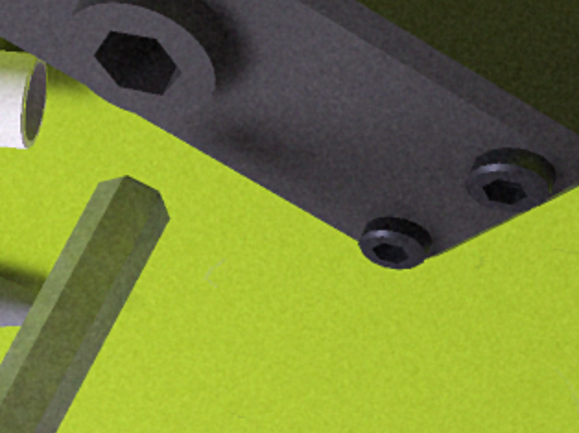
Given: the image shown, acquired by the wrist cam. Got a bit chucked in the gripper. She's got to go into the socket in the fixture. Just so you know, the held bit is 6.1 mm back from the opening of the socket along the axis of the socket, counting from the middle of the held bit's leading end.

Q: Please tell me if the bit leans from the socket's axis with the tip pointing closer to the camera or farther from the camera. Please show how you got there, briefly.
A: If it were straight, the bit would be seen about 61° from end-on
It's seen about 63° from end-on
Its tail end leans 63 - 61 = 2° farther from the camera, so its tip points closer to the camera
Final answer: closer
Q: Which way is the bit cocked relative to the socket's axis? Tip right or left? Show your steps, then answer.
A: Tip at (136, 196)
20 mm back along its center line: (41, 373)
If it were straight, that would be at (50, 375)
The difference has a component of 8.5 px left
At about 10.47 px/mm, that's 8.5 / 10.47 = 0.8 mm
Its tail end leans asin(0.8 / 20) = 2° that way, so its tip points right
Final answer: right
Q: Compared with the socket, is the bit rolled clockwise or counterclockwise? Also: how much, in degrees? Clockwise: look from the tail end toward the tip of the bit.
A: 21° clockwise
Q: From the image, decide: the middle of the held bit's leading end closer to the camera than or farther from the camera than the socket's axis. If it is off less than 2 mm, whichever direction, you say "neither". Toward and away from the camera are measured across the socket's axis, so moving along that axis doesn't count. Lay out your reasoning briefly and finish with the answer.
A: Tip at (136, 196), socket at (137, 64)
Gap along the axis ≈ 6.1 mm
Pushed straight in, it lands at (162, 143)
Its miss has a component of 61.8 px farther from the camera
Scale that way ≈ 6.41 px/mm
Offset = 61.8 / 6.41 = 9.6 mm
Final answer: farther
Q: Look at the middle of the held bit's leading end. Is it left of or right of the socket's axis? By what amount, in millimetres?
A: 5.4 mm right
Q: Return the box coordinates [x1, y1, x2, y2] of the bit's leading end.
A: [107, 175, 166, 215]
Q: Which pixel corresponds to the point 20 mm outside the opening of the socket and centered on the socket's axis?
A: (42, 255)
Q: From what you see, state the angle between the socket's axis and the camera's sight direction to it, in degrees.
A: 56
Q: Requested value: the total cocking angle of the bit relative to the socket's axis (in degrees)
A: 3
